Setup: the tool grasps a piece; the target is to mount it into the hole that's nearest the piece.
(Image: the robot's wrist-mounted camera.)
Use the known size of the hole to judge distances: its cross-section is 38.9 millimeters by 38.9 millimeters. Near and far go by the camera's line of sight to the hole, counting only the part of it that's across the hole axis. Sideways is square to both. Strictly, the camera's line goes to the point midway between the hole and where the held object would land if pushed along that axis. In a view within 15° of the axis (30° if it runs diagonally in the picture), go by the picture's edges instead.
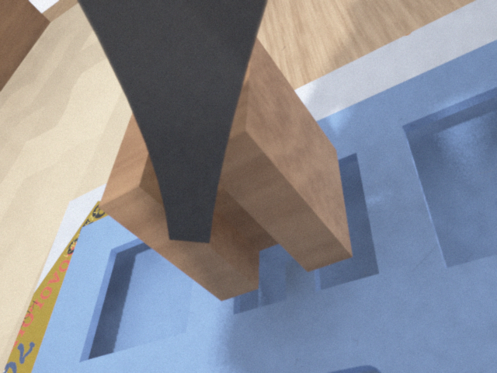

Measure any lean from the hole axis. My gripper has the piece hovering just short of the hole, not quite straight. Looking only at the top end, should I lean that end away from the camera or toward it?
Toward the camera.
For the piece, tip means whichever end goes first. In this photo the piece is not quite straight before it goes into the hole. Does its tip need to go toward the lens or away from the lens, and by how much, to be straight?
Away from the lens, 2.4°
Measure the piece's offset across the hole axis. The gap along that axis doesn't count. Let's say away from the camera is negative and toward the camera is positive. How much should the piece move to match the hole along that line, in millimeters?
-2.7 mm
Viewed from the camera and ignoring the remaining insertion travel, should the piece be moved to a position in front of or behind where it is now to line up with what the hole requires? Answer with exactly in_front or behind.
behind
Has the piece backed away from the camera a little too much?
No
